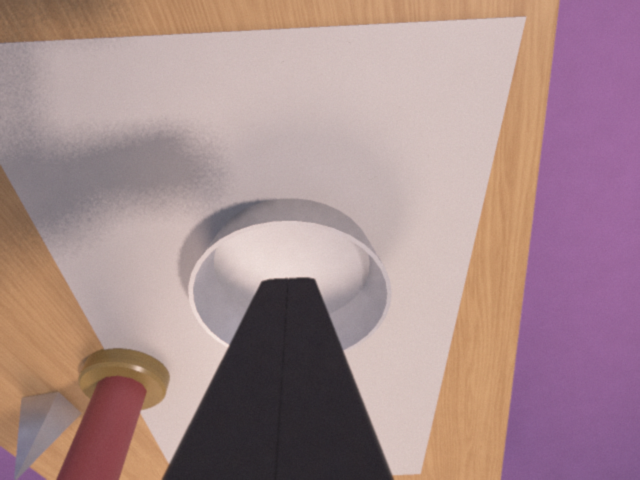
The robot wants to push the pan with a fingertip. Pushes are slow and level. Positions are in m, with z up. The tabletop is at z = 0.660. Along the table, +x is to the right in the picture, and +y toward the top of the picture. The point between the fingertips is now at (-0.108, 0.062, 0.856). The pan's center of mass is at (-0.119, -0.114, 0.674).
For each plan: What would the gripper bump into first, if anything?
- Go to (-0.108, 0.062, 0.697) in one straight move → Nothing
